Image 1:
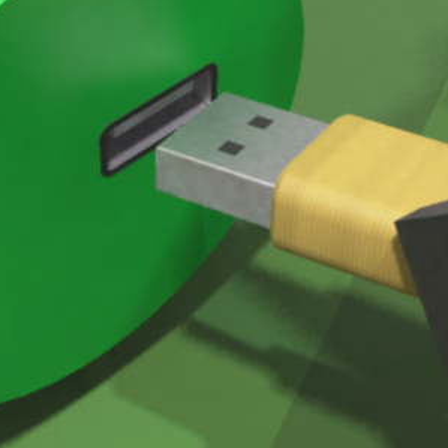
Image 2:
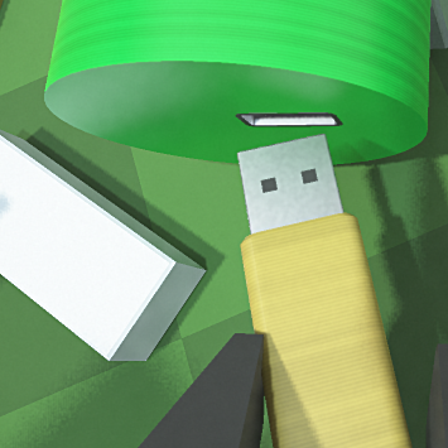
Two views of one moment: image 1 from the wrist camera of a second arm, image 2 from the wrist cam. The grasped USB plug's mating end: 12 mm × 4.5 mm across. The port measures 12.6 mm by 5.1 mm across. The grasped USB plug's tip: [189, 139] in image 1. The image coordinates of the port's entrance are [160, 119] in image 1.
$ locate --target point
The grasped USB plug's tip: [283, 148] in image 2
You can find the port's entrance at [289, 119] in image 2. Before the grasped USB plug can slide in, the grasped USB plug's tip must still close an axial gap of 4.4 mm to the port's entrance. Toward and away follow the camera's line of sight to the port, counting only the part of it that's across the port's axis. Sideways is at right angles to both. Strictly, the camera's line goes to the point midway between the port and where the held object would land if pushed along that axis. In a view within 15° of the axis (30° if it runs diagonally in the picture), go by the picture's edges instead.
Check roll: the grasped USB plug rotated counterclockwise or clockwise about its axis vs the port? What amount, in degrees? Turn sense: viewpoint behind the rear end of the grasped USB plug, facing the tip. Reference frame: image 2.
12.7° clockwise
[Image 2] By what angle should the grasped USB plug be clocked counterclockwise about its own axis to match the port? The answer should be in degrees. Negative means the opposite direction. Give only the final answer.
+12.7
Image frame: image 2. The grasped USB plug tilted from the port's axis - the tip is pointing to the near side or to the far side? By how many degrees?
12.3° to the far side
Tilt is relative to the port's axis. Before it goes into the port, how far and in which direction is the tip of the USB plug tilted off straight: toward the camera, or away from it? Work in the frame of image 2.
12.3° away from the camera
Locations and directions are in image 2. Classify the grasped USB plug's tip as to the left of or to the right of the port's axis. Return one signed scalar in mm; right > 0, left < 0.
-0.6
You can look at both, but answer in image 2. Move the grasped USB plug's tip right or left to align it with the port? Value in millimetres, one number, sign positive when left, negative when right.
-0.6
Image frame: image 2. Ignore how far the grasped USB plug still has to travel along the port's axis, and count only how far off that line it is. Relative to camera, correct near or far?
Far
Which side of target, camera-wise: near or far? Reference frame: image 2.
Near.
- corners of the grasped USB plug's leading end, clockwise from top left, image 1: [154, 146], [223, 90], [221, 132], [153, 190]
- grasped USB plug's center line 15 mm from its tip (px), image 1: [339, 188]
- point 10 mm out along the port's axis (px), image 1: [234, 179]
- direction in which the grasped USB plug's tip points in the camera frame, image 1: [-0.87, -0.28, 0.41]
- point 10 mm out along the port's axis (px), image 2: [283, 191]
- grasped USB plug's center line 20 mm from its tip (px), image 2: [311, 292]
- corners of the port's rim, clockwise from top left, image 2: [240, 115], [329, 114], [338, 124], [252, 125]
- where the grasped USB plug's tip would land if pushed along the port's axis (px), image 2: [285, 117]
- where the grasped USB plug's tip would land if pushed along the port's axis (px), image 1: [157, 113]
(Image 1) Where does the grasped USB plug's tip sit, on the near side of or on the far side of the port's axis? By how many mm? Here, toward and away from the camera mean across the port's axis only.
1.0 mm to the near side
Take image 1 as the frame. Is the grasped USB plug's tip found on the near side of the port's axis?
yes
